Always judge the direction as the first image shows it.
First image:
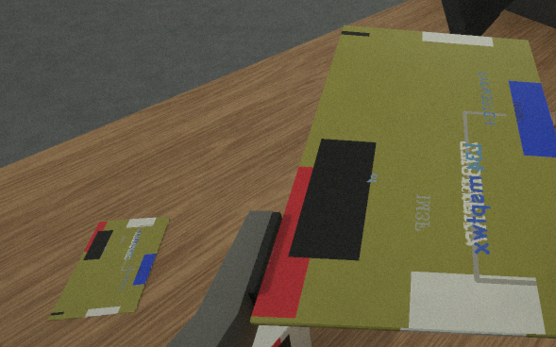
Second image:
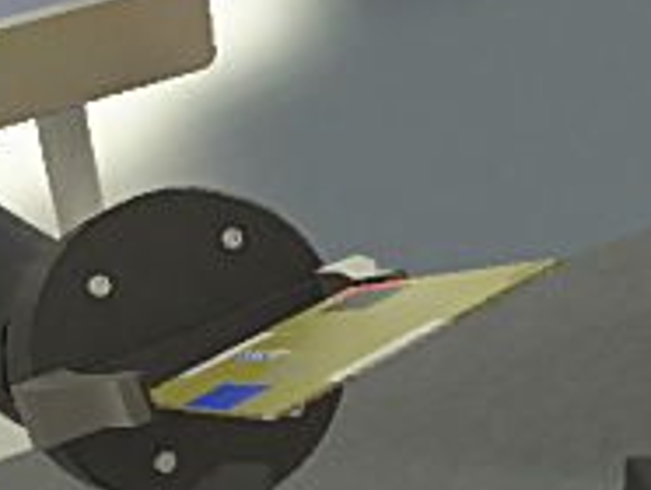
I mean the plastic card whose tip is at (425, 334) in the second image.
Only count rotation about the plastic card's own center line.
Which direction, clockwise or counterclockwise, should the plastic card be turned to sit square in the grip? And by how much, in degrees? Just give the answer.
counterclockwise, 5.4 degrees
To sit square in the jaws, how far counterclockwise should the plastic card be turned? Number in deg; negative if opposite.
+5.4
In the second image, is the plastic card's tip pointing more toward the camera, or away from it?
toward
